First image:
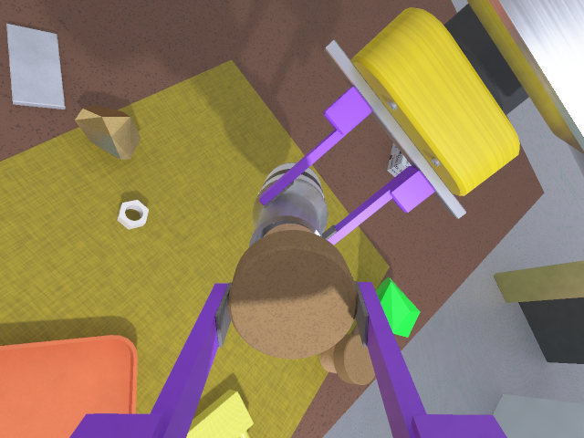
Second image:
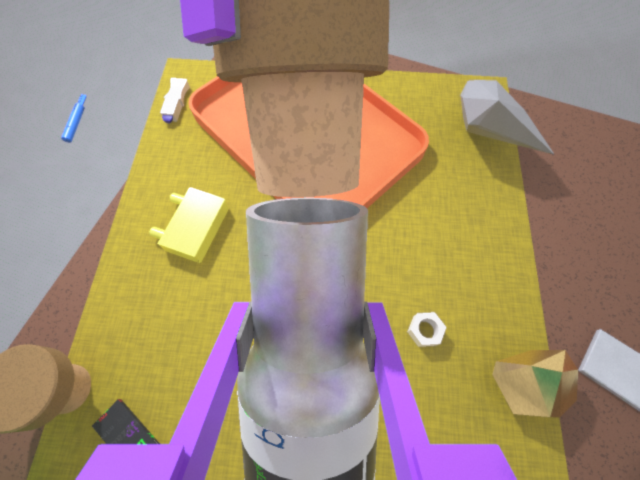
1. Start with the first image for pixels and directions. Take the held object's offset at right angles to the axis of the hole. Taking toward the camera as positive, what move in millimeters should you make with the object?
-2.5 mm
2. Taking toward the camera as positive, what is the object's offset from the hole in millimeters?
2.5 mm
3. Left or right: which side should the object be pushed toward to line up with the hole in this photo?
left
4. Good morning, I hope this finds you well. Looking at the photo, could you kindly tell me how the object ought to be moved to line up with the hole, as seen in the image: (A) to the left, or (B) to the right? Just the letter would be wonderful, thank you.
A
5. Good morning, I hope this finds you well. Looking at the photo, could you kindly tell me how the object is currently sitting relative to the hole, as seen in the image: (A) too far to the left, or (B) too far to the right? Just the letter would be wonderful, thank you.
B
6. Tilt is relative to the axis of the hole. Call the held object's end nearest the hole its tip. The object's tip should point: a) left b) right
b
